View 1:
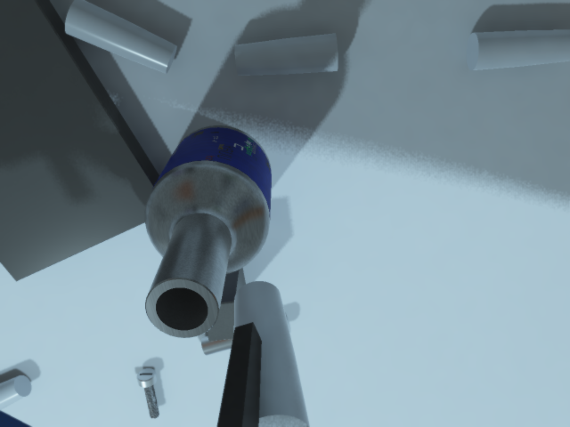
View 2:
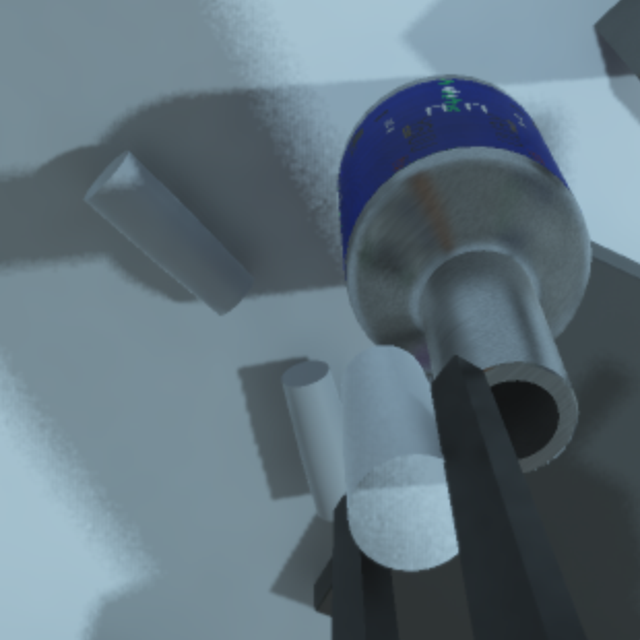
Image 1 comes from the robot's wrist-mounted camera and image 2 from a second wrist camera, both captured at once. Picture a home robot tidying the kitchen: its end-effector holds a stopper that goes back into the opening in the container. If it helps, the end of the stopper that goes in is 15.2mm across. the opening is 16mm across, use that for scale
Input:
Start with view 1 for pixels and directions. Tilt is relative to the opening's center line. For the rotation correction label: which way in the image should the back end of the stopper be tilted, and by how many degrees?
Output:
Left, 8°
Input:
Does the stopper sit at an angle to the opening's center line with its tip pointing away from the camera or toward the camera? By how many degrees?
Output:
Toward, 5°
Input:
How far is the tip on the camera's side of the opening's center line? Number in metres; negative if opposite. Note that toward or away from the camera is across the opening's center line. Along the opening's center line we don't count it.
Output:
0.015
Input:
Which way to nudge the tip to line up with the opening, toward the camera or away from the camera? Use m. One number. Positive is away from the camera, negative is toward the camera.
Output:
0.015
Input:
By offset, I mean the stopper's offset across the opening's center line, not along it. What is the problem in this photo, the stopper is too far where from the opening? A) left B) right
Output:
B
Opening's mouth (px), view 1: [181, 309]
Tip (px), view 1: [257, 299]
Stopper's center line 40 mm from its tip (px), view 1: [271, 421]
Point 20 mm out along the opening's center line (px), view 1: [169, 353]
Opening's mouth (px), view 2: [511, 421]
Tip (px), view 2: [383, 385]
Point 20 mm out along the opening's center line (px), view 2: [530, 489]
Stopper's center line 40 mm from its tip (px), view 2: [409, 498]
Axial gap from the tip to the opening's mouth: 0.009 m
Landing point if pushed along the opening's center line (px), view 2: [379, 357]
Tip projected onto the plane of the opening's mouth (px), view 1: [258, 281]
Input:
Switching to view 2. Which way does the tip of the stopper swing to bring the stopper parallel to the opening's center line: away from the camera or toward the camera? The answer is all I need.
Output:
Toward
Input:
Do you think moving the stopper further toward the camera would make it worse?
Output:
Yes
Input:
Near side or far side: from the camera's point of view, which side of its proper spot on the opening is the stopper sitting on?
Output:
Near side
